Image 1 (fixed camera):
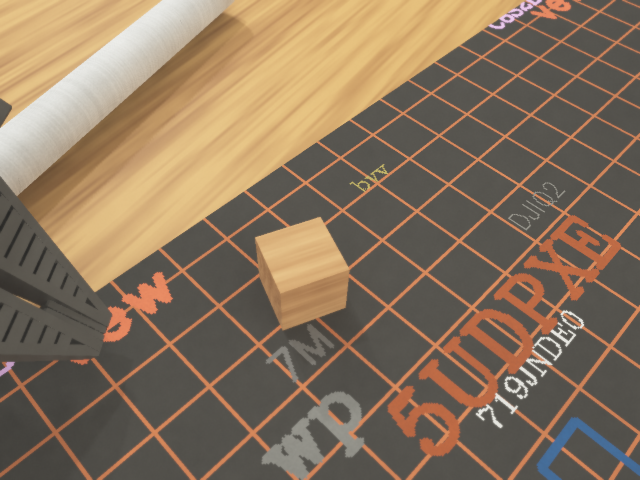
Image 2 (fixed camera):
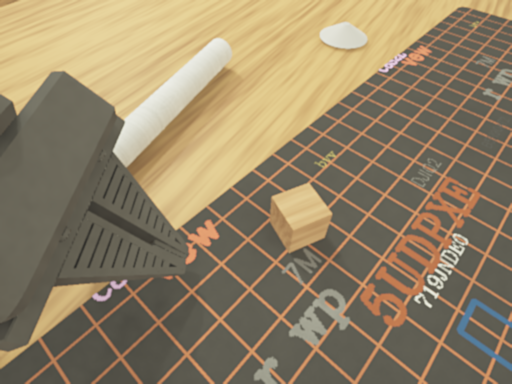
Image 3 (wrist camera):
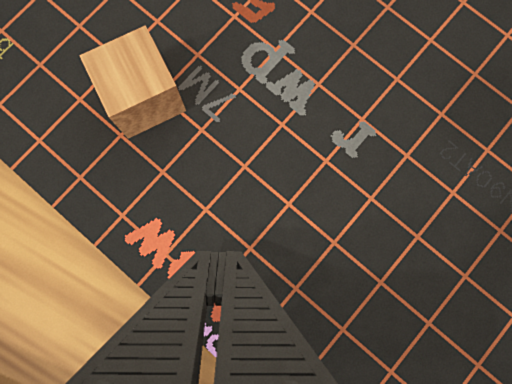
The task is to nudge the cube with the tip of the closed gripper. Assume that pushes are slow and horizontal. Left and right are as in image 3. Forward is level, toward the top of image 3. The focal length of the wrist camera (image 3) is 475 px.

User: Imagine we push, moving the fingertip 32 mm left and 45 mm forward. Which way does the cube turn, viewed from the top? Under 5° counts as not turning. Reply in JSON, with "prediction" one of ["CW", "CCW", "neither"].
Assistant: {"prediction": "CW"}

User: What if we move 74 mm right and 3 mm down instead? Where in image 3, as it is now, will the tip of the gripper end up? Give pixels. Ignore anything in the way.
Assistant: (467, 257)

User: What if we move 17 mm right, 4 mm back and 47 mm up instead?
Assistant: (287, 266)

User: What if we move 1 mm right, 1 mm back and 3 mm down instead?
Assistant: (224, 261)

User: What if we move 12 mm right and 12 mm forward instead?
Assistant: (261, 217)
